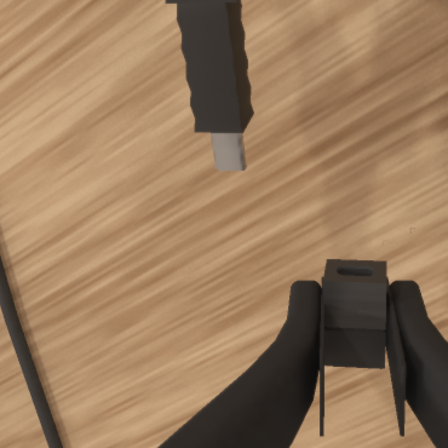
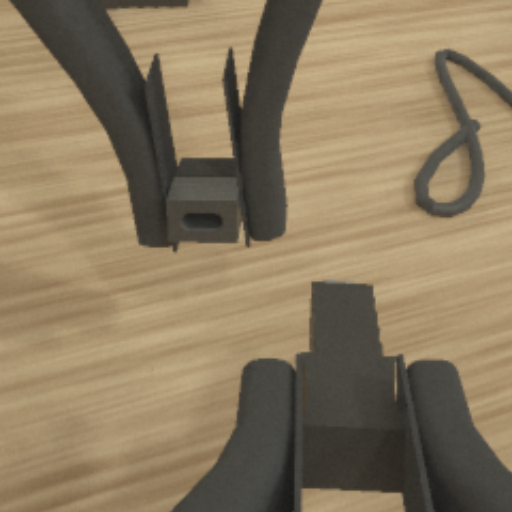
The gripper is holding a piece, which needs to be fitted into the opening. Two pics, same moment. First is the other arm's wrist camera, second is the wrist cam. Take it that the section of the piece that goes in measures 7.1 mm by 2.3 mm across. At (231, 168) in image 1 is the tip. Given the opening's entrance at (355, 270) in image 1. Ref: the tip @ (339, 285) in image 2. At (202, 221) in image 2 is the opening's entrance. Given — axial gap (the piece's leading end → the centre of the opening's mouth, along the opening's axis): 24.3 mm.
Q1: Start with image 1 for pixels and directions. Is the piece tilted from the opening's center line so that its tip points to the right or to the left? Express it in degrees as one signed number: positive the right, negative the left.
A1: 3
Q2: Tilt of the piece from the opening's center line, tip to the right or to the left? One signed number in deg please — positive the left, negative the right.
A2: -3
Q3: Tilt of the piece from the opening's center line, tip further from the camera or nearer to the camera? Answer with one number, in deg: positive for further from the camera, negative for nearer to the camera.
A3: 6
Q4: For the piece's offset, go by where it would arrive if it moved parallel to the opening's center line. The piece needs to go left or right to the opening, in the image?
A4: Right
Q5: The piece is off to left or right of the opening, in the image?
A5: Left
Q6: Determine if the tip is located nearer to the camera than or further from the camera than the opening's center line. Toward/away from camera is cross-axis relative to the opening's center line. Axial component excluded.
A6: Further
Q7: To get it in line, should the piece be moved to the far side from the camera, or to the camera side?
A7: To the camera side, 5.4 mm.
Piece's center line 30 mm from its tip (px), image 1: (213, 39)
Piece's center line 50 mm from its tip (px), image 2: (349, 418)
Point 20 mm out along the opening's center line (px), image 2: (189, 266)
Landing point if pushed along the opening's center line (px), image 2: (339, 228)
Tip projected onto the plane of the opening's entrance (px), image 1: (237, 263)
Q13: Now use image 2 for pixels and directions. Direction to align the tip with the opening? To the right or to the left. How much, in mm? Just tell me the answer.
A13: Left, 27.6 mm
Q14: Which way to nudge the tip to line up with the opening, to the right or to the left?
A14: Left
